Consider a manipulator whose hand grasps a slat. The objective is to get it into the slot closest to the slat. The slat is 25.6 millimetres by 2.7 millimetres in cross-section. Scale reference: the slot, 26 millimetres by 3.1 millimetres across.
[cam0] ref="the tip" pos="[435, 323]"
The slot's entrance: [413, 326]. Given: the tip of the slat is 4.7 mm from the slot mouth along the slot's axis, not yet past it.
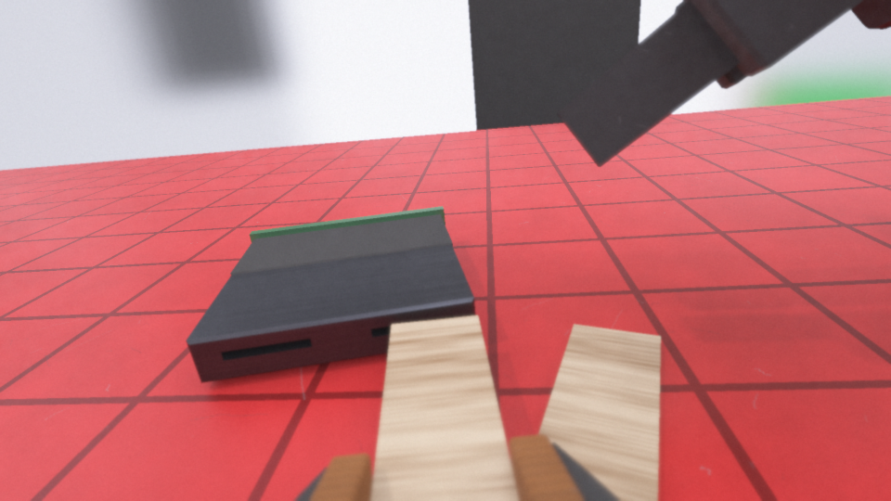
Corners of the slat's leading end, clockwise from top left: [391, 324], [477, 315], [478, 322], [392, 331]
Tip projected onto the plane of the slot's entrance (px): [433, 315]
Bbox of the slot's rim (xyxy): [370, 315, 455, 337]

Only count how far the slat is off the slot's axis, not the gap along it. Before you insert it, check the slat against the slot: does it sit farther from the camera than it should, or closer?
Closer
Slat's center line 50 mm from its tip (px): [441, 458]

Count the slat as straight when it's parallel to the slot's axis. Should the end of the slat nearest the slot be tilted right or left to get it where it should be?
left

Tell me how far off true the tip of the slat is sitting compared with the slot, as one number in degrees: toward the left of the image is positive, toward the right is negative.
-5°
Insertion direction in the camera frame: [-0.14, -0.37, 0.92]
